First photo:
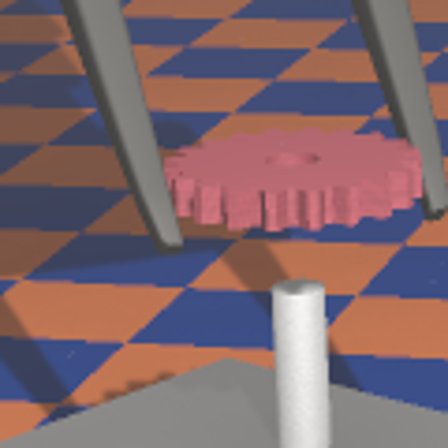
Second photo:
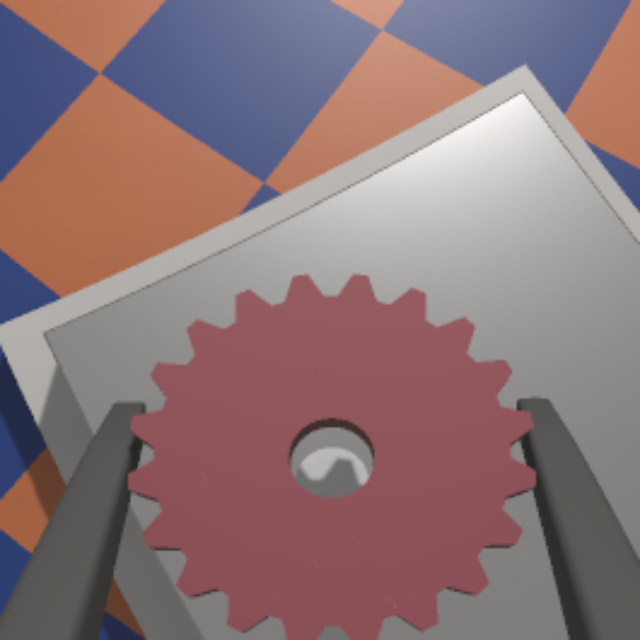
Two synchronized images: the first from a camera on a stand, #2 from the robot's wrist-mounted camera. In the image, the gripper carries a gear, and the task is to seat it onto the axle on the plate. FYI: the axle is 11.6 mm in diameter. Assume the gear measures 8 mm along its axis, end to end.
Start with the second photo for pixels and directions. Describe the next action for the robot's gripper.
It's lined up and straight, so guide it straight on.
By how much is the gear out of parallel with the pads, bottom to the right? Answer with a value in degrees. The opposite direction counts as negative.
0
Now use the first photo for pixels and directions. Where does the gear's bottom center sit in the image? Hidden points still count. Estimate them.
(293, 195)
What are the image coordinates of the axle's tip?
(297, 286)
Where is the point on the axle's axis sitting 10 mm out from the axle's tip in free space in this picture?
(295, 242)
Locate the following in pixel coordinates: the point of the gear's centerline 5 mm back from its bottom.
(292, 173)
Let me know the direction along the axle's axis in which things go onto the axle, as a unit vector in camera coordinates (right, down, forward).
[0.05, 0.98, 0.18]
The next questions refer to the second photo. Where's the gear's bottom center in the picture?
(332, 465)
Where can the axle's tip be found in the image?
(332, 480)
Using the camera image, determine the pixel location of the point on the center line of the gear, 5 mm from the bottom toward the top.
(331, 460)
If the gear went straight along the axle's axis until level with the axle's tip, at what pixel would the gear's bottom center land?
(332, 481)
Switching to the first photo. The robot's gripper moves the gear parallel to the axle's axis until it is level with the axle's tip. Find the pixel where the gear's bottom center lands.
(297, 286)
